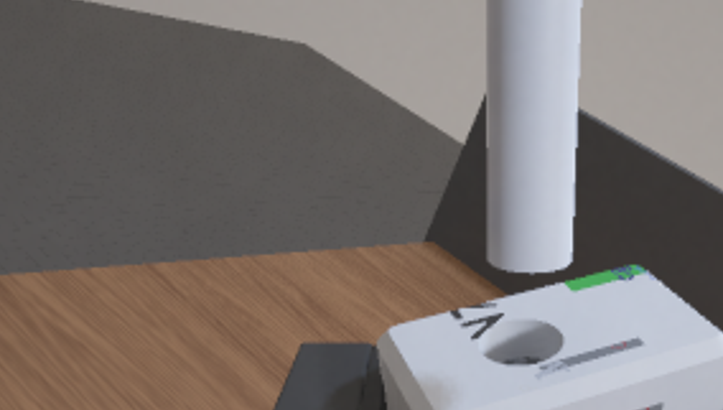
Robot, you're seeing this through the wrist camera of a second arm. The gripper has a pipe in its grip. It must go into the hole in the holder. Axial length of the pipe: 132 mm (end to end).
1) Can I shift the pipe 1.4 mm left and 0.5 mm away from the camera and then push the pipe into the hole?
Not yet. Tilt the pipe's rear end 3.6 deg left and 8.0 deg towards the camera, pivoting on its tip. Then make that move, and guide it straight in.
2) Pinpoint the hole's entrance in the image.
[521, 341]
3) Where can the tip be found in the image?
[529, 258]
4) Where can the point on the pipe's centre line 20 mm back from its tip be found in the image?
[532, 64]
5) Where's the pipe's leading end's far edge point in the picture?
[528, 245]
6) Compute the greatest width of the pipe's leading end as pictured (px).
84 px
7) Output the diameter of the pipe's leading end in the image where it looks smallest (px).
28 px
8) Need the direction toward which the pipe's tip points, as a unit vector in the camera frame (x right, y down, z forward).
[-0.01, 0.92, 0.40]
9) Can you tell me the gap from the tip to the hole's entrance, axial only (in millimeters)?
10.8 mm
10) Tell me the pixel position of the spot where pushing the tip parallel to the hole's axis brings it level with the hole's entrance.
[533, 343]
